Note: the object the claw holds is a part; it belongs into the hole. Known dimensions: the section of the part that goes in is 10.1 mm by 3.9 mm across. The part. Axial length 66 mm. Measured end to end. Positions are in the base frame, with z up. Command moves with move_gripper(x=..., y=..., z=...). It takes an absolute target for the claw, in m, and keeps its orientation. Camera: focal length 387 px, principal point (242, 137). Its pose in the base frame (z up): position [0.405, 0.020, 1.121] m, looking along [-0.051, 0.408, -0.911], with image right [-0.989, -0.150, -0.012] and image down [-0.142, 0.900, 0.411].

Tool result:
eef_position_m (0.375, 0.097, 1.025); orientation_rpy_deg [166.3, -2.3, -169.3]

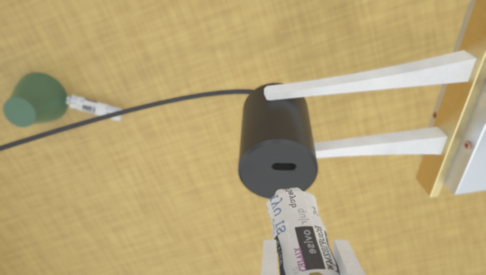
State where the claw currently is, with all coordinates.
(0.375, 0.097, 1.025)
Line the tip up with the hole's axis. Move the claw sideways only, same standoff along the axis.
move_gripper(x=0.372, y=0.111, z=1.022)
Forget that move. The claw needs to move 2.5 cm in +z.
move_gripper(x=0.375, y=0.097, z=1.050)
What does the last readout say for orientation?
[166.3, -2.3, -169.3]
